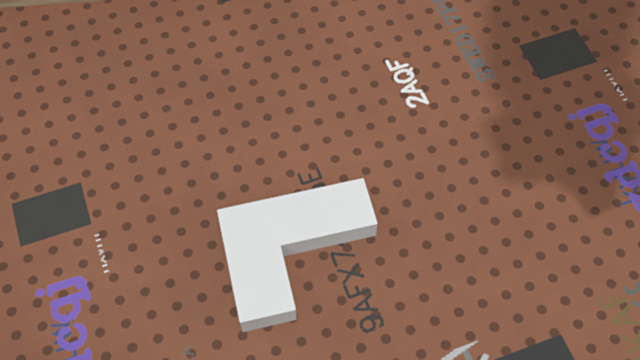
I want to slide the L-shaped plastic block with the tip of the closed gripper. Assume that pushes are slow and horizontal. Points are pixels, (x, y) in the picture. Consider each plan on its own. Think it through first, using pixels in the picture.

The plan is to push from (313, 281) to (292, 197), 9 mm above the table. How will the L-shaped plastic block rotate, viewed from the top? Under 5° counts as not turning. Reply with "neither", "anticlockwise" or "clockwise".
Center of mass: (286, 242)
Looking along the push, its line passes 9 mm right of the center of mass.
Pushing on the right turns it counterclockwise.
Answer: anticlockwise

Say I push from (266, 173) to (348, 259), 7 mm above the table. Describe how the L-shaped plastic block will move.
Center of mass: (286, 242)
Looking along the push, its line passes 19 mm left of the center of mass.
Pushing on the left turns it clockwise.
Answer: It slides, and turns clockwise by about 45° (seen from above).

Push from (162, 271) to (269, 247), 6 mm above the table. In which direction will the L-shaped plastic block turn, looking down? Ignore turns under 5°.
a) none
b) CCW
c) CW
Center of mass: (286, 242)
The line of the push goes through the center of mass.
That leaves almost no lever to turn it.
Answer: a

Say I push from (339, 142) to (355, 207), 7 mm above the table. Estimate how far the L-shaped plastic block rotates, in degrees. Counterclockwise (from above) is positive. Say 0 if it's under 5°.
Center of mass: (286, 242)
Looking along the push, its line passes 41 mm left of the center of mass.
Pushing on the left turns it clockwise.
Answer: -17

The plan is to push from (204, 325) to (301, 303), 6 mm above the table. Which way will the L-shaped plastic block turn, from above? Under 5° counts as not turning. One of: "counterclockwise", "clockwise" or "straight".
Center of mass: (286, 242)
Looking along the push, its line passes 36 mm right of the center of mass.
Pushing on the right turns it counterclockwise.
Answer: counterclockwise

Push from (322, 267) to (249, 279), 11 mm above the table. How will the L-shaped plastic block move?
Center of mass: (286, 242)
Looking along the push, its line passes 20 mm left of the center of mass.
Pushing on the left turns it clockwise.
Answer: It slides, and turns clockwise by about 30° (seen from above).
